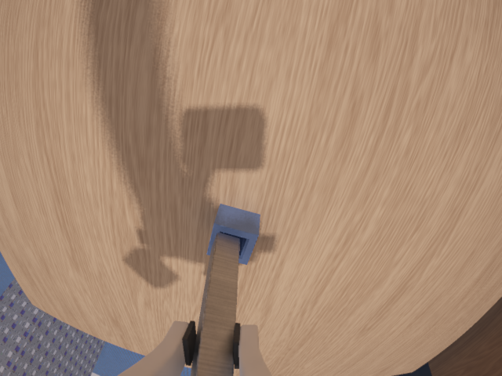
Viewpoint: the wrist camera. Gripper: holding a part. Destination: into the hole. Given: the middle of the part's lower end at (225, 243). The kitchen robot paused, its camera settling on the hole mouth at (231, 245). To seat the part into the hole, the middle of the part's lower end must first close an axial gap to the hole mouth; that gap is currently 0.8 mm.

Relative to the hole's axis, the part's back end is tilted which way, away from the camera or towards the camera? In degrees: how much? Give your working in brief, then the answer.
Leading end at (225, 243)
50 mm back along its center line: (217, 309)
If it were straight, that would be at (210, 309)
The difference has a component of 1.1 px towards the camera
At about 1.03 px/mm, that's 1.1 / 1.03 = 1.1 mm
Its back end leans asin(1.1 / 50) = 1° that way, so its leading end points away from the camera
=> 1 degree towards

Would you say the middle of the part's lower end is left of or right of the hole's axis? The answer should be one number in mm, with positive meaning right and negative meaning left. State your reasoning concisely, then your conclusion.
Leading end at (225, 243), hole at (231, 245)
Gap along the axis ≈ 0.8 mm
Pushed straight in, it lands at (225, 243)
Its miss has a component of 6.1 px left
Scale that way ≈ 1.57 px/mm
Offset = 6.1 / 1.57 = 3.9 mm
=> -3.9

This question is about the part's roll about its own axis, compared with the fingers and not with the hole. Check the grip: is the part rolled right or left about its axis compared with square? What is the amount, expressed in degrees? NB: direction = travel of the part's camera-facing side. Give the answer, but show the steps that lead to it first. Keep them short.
Across its leading end, its midline runs from (214, 240) to (236, 247)
Square in the fingers, that would run from (213, 243) to (237, 244)
So it's rolled about 20° right
=> 20 degrees right

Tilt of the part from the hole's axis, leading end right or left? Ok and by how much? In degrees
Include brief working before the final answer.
Leading end at (225, 243)
50 mm back along its center line: (217, 309)
If it were straight, that would be at (210, 309)
The difference has a component of 6.7 px right
At about 2.06 px/mm, that's 6.7 / 2.06 = 3.3 mm
Its back end leans asin(3.3 / 50) = 4° that way, so its leading end points left
=> 4 degrees left

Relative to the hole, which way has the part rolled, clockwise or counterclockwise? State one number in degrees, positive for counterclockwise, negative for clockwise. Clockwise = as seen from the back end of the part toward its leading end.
-5

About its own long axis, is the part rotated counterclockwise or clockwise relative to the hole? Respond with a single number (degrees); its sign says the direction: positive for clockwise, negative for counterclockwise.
+5

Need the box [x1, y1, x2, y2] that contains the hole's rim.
[216, 233, 246, 257]

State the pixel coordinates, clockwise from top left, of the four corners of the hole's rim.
(221, 233), (246, 240), (240, 257), (216, 251)

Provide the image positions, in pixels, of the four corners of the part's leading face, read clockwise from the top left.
(217, 231), (240, 238), (233, 254), (211, 248)

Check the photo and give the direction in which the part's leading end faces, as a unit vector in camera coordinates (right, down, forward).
[0.00, -0.48, 0.88]

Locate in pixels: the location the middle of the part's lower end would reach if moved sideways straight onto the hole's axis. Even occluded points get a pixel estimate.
(231, 246)
